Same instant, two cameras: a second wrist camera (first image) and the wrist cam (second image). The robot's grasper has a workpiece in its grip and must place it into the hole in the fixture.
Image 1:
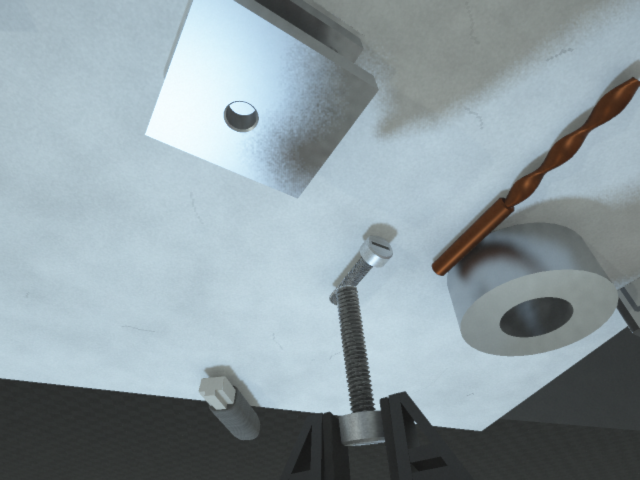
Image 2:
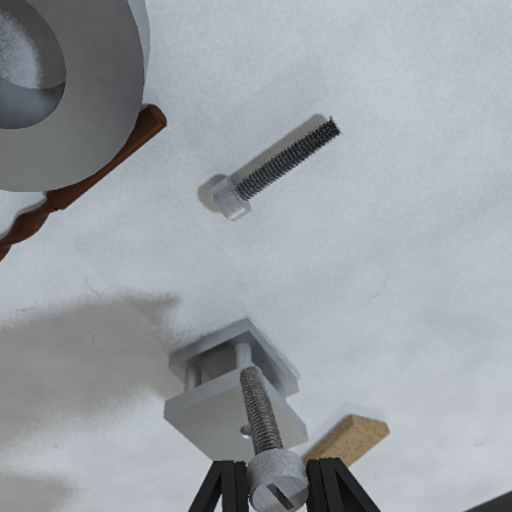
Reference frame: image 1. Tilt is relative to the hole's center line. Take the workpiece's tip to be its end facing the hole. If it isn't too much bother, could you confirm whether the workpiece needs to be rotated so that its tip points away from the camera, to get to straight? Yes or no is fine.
Yes
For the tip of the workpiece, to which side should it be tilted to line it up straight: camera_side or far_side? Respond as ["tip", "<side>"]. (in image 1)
["tip", "far_side"]
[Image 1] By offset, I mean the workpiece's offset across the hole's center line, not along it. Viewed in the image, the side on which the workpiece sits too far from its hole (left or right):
Right
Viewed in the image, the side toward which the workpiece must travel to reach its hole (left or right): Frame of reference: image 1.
Left
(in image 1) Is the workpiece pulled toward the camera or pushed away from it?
pushed
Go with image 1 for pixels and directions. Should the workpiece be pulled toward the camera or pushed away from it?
pulled
